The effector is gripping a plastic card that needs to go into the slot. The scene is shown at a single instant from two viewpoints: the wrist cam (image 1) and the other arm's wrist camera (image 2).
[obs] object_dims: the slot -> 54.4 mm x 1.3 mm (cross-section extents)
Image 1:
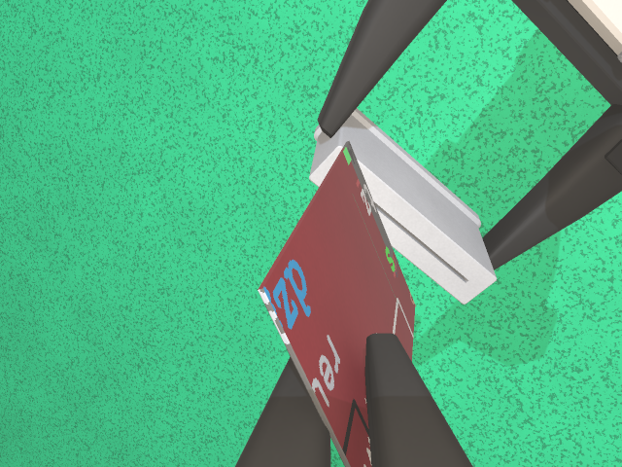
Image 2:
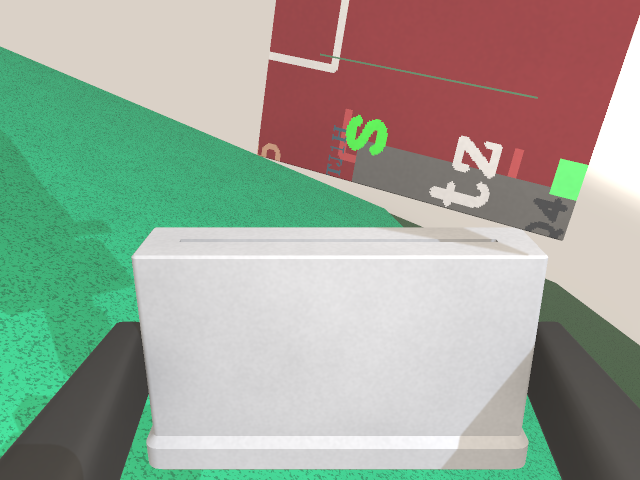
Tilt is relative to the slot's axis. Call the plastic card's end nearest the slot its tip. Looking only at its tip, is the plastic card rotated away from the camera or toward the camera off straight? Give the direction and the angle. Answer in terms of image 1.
Away from the camera, 7°
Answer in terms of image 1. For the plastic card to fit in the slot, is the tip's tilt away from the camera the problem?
Yes
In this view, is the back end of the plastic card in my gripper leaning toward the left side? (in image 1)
Yes
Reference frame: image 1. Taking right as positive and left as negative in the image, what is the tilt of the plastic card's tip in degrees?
6°
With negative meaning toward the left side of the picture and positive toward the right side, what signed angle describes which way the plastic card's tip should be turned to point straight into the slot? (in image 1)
-6°
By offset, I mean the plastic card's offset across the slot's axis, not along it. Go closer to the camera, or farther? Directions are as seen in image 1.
Farther.
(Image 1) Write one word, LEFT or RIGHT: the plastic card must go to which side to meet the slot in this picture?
RIGHT
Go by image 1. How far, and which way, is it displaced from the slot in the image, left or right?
7 mm left
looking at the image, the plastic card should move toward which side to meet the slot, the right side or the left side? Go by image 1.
the right side
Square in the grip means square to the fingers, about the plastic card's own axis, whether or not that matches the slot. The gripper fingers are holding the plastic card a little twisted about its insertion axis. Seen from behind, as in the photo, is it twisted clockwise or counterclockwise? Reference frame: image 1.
Counterclockwise
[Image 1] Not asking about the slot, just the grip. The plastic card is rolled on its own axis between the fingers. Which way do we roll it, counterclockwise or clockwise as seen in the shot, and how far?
Clockwise, 23°
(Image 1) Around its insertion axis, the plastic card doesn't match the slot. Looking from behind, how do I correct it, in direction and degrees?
Counter-clockwise by 25°
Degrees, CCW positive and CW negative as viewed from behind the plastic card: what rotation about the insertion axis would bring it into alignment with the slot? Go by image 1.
25°
